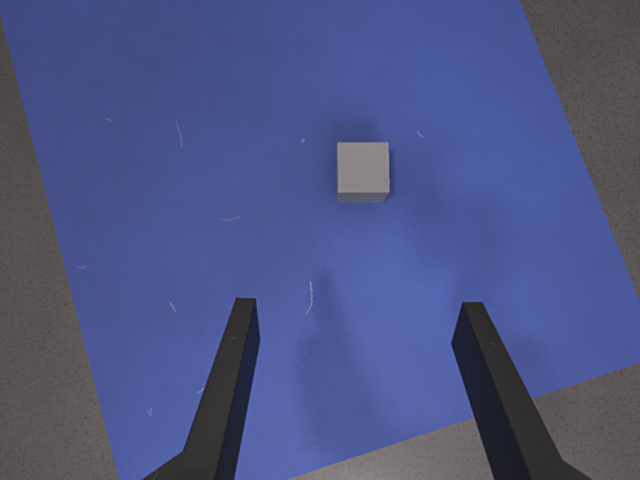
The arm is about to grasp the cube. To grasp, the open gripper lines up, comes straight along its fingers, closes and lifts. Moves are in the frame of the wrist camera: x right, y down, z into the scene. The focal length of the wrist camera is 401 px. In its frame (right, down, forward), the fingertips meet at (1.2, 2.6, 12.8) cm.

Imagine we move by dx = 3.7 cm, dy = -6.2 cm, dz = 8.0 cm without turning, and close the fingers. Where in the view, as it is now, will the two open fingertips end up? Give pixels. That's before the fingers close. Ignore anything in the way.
(353, 169) and (475, 170)

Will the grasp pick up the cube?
No
